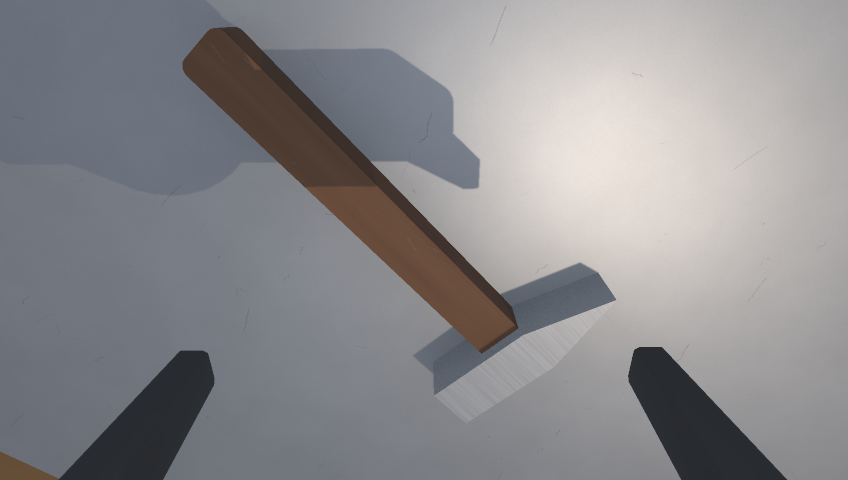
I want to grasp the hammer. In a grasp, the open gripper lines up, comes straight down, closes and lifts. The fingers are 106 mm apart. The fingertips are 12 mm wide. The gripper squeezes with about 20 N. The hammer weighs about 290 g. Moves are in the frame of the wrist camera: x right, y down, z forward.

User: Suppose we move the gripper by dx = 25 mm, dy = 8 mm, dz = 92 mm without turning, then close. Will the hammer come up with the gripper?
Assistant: Yes

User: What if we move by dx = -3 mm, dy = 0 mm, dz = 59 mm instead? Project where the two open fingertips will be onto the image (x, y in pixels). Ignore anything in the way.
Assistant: (273, 324) and (554, 322)

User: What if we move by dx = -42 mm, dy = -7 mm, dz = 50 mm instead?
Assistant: (157, 311) and (452, 308)

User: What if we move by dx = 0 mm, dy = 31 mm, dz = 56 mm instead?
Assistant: (279, 409) and (564, 407)
